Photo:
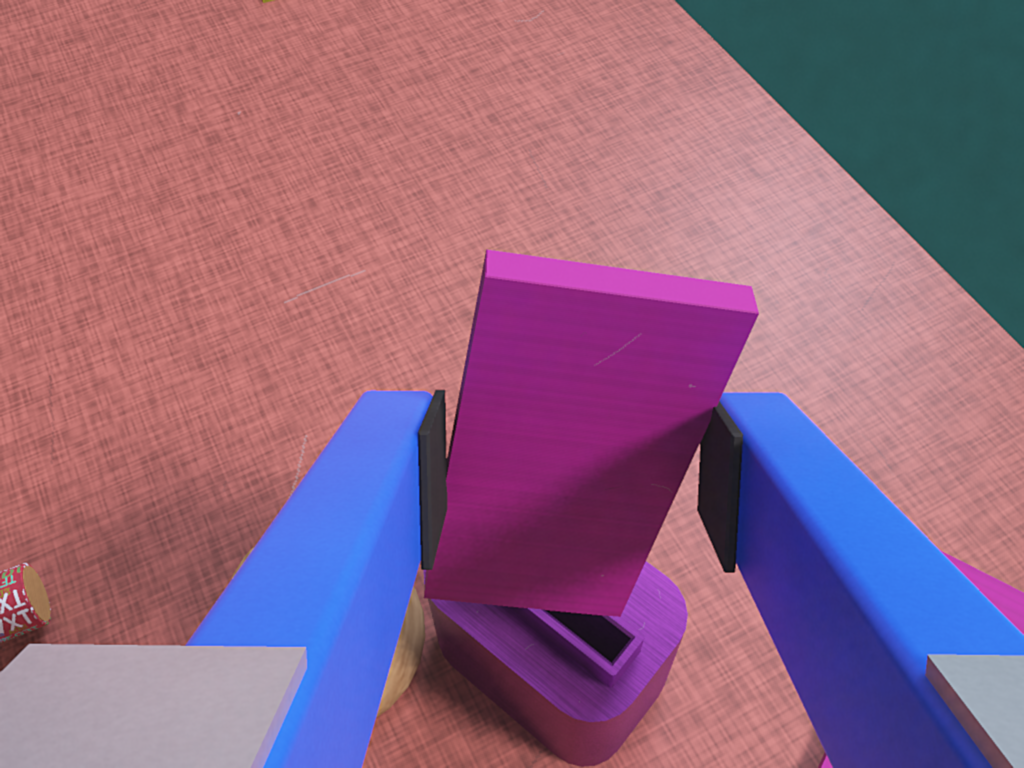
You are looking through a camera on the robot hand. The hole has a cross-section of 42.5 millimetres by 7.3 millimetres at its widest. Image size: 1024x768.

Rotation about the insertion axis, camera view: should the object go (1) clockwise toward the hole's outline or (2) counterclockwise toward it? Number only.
1
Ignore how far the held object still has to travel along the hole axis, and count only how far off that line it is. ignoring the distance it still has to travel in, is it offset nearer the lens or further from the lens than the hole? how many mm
nearer the lens, 7 mm
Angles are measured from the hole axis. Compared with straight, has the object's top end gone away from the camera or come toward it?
Away
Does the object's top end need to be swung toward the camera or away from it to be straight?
The top end needs to be swung toward the camera.
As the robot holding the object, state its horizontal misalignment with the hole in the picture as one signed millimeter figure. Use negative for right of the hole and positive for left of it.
+5 mm
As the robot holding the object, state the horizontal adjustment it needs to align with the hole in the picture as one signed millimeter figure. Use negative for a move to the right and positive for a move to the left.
-5 mm
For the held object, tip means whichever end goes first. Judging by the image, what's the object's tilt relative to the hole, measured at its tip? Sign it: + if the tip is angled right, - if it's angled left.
-11°
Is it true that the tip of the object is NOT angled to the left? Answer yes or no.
no
